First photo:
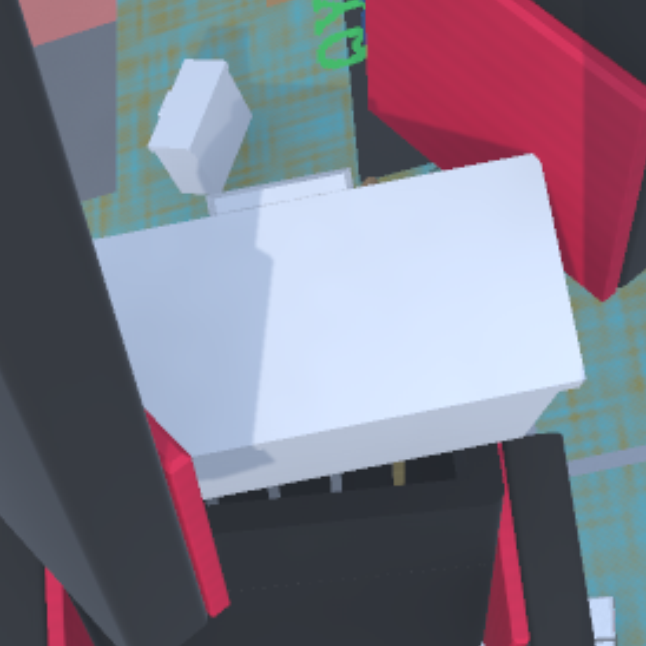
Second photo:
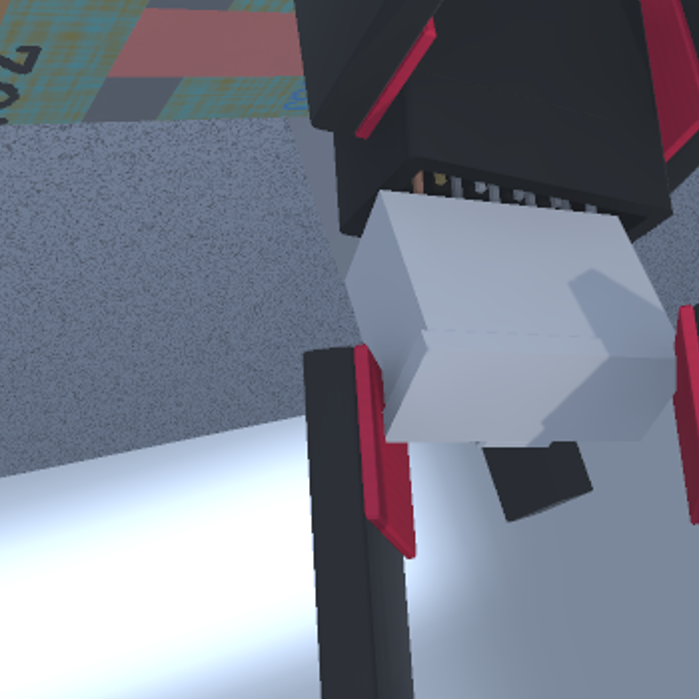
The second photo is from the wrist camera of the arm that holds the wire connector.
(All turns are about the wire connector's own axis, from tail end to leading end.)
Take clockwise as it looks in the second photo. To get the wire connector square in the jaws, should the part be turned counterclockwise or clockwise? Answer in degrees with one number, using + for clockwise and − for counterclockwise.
-29
